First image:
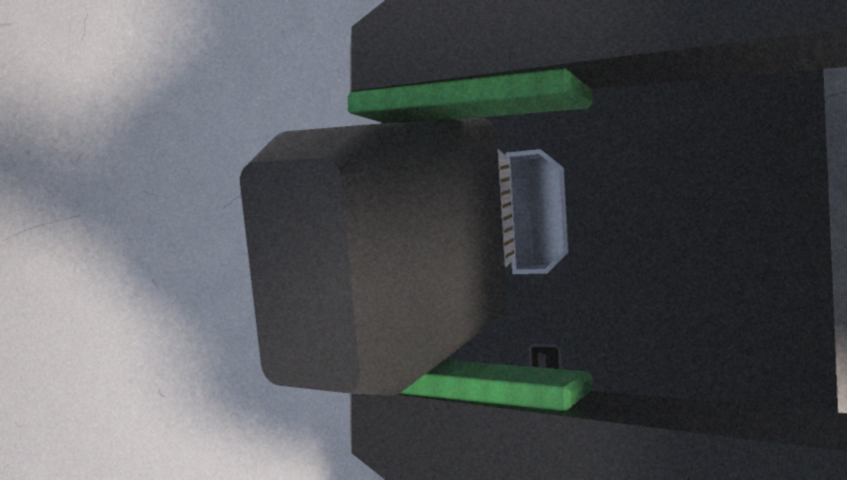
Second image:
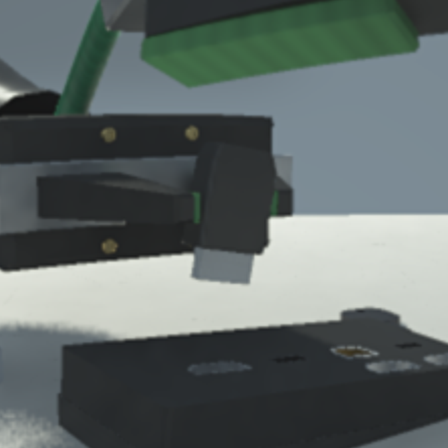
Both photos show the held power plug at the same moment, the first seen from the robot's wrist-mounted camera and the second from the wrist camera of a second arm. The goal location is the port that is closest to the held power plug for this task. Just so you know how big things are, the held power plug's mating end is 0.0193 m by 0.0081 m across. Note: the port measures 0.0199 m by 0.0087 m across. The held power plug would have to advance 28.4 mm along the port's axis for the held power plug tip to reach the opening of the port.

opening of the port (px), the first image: (537, 211)
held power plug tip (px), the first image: (484, 209)
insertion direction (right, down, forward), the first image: [0.45, -0.05, 0.89]
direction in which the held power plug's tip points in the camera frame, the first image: [0.44, -0.17, 0.88]
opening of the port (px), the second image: (217, 367)
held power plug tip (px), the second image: (217, 280)
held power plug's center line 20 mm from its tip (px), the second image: (227, 218)
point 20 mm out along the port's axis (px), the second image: (221, 307)
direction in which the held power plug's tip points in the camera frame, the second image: [-0.16, 0.96, 0.24]
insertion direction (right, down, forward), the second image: [-0.07, 0.95, 0.31]
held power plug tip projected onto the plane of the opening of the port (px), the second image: (212, 366)
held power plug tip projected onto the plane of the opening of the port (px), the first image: (546, 206)

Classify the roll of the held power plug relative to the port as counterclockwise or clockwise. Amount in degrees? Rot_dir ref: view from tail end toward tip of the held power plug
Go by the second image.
2 degrees clockwise

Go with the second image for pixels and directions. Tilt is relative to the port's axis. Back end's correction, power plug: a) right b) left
b

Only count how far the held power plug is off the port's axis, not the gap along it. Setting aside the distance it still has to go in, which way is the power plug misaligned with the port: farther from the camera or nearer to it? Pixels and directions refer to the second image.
Farther

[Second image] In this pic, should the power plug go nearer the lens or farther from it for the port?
Nearer

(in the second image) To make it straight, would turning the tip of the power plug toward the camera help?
No

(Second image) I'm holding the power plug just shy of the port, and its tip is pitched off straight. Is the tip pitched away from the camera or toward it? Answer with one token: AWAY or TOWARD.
TOWARD

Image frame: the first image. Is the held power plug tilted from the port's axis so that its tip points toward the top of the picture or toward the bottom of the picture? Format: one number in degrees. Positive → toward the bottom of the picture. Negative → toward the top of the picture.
-7

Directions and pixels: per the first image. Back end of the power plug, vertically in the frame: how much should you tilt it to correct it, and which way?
7°, up

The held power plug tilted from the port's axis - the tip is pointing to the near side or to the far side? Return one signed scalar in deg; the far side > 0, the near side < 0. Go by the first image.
0
